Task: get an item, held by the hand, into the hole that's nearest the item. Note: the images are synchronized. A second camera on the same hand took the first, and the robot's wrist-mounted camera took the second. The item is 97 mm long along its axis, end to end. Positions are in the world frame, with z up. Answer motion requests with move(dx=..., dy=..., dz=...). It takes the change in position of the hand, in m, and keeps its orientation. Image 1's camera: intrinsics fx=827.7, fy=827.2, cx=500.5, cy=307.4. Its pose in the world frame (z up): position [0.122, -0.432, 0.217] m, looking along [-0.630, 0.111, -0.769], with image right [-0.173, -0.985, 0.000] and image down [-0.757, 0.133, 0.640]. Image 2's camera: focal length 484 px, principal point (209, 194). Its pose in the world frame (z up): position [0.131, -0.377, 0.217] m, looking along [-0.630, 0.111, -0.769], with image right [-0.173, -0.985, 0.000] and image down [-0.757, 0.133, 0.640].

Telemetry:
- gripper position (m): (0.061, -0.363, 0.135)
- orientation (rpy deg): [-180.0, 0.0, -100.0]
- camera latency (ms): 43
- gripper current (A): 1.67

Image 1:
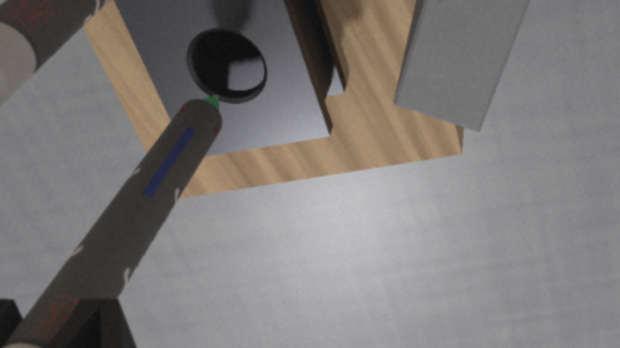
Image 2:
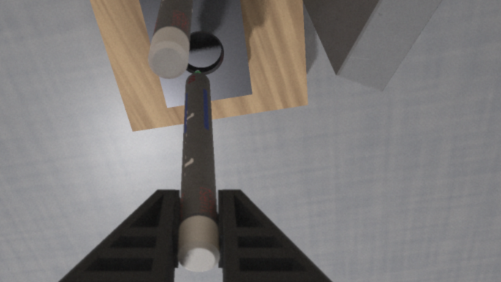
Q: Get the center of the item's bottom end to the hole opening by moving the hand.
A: move(dx=0.003, dy=-0.002, dz=-0.007)
